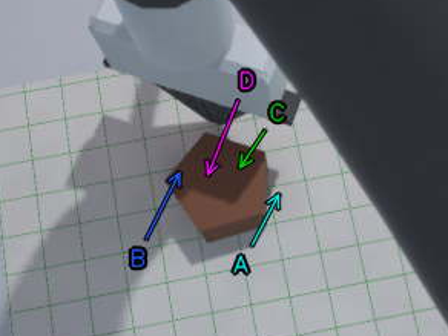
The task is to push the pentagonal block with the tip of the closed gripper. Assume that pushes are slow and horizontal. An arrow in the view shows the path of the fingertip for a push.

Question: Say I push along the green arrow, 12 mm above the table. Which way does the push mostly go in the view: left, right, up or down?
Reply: down

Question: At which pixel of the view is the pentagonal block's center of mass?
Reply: [222, 188]

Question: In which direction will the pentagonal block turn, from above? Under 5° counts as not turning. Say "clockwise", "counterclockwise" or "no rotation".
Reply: no rotation
